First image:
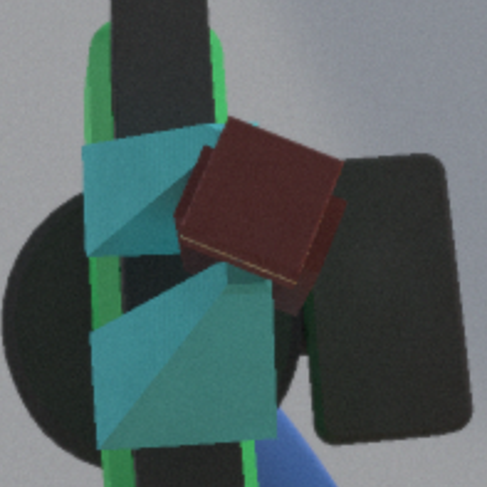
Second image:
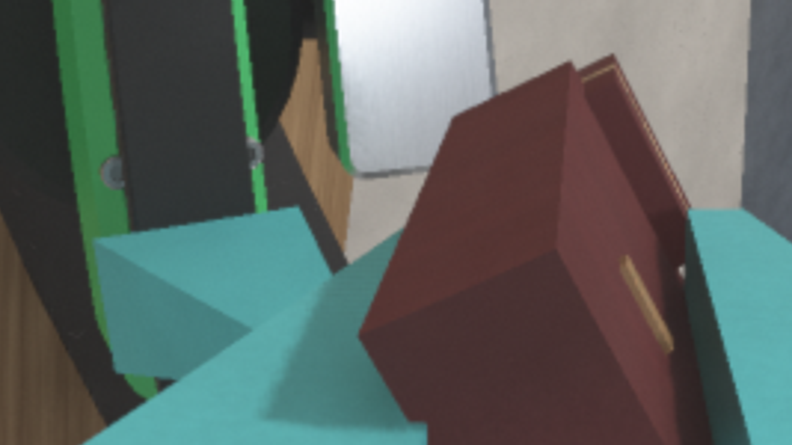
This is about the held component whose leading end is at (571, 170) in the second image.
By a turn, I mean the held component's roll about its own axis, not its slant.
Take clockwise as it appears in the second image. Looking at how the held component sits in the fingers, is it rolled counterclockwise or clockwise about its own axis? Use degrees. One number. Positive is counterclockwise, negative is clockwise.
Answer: 27
